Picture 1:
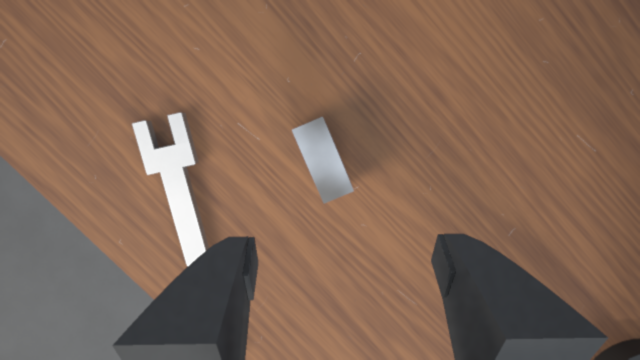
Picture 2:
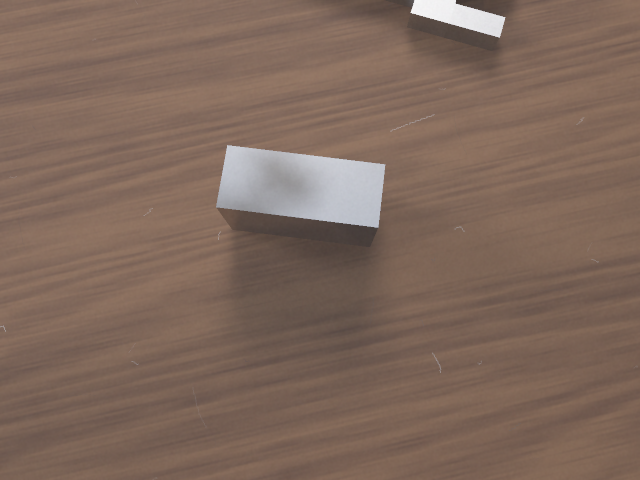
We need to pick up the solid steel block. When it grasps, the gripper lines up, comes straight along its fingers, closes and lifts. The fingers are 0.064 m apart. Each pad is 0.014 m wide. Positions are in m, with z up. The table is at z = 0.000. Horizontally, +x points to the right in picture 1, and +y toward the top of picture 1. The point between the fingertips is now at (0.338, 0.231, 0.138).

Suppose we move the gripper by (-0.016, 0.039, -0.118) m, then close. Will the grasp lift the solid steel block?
Yes

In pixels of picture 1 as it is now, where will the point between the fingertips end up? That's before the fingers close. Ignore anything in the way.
(307, 130)

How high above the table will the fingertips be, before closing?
0.021 m

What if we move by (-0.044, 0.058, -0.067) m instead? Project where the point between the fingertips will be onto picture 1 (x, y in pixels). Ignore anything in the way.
(250, 95)

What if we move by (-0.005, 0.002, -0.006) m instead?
(330, 236)
